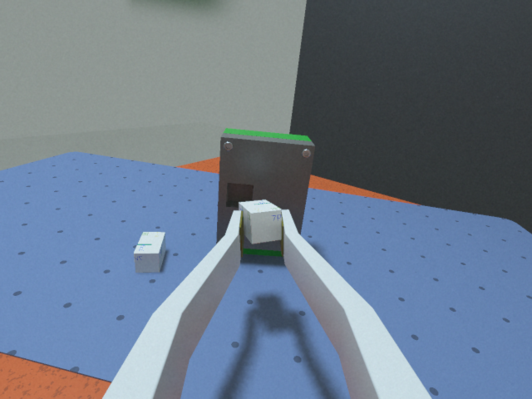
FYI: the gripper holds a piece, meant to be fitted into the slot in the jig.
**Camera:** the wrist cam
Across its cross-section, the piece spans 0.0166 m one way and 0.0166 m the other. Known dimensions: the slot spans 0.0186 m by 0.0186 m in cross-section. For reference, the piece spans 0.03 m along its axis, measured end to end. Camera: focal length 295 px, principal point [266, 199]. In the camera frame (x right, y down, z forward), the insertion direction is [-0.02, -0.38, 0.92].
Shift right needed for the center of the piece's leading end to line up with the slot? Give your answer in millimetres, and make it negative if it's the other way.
-10
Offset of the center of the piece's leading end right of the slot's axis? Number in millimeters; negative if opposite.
10
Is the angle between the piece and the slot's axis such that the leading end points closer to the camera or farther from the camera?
farther
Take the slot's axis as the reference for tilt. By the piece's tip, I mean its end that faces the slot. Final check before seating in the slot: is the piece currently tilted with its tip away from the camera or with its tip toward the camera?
It is tilted with its tip 15° away from the camera.
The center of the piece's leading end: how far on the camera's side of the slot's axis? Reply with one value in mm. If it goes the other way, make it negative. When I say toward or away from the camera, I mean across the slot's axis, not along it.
2
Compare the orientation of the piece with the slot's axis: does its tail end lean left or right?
right
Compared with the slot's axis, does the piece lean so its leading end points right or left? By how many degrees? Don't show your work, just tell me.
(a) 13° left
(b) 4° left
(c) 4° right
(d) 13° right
a
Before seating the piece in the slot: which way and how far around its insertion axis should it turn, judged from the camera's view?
clockwise 6°
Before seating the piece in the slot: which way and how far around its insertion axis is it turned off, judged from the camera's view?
counterclockwise 6°
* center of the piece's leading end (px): [252, 214]
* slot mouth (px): [239, 196]
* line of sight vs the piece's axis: 18°
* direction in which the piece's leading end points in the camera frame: [-0.28, -0.16, 0.95]
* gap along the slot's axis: 33 mm
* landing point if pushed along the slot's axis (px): [253, 194]
